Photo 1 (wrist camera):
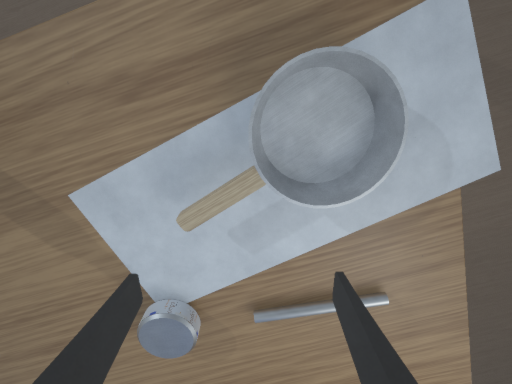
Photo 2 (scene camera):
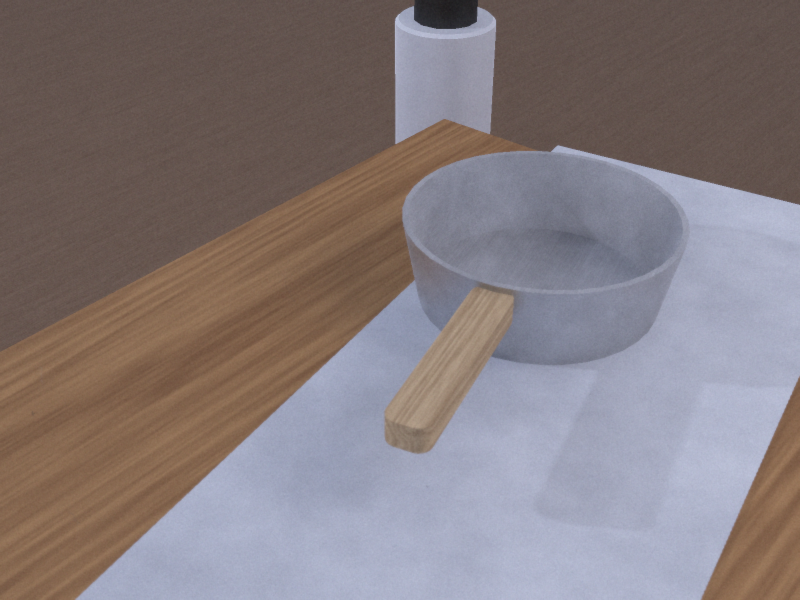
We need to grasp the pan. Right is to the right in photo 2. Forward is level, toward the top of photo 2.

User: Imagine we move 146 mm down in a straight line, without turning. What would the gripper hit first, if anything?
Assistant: Nothing
